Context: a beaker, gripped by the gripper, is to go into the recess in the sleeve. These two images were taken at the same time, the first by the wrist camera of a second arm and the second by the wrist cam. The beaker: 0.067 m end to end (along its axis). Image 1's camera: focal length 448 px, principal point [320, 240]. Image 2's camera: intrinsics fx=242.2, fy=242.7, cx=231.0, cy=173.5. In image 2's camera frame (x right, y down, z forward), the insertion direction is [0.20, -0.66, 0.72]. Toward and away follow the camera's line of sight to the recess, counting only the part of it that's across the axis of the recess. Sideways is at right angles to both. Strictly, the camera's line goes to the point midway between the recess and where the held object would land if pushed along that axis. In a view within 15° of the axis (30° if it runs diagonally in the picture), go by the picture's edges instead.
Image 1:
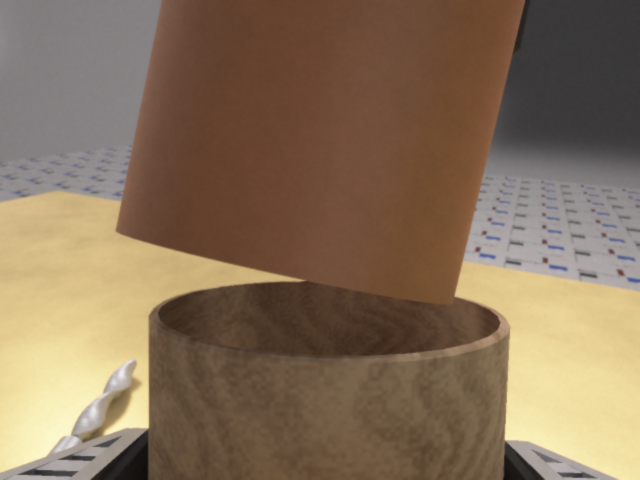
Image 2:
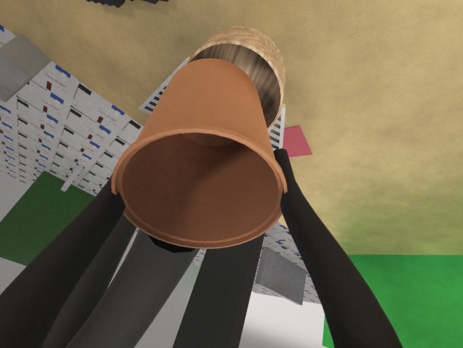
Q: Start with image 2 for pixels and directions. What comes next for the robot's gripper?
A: Tilt the beaker's back end 10° left and 6° away from the camera, pivoting on its leading end. Shift the beaker 5.8 mm right and 6.2 mm towards the camera. Then push it straight in.
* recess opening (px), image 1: [328, 305]
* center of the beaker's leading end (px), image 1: [288, 264]
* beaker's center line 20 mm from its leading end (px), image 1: [315, 139]
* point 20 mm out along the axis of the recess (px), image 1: [330, 186]
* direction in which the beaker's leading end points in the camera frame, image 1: [-0.21, 0.98, -0.02]
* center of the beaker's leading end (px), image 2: [212, 108]
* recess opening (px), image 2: [230, 98]
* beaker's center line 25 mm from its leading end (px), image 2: [209, 133]
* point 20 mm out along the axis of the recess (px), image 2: [221, 116]
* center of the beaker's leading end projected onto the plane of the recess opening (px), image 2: [215, 102]
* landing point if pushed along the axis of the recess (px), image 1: [287, 311]
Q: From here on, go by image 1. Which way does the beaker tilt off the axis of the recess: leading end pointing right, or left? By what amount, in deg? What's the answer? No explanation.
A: 11° left
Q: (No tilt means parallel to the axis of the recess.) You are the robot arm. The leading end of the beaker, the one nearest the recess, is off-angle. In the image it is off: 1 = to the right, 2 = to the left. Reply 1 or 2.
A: 2
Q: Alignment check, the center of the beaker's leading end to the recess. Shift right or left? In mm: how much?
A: 6.6 mm right
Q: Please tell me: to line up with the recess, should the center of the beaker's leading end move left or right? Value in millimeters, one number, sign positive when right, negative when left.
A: 6.6
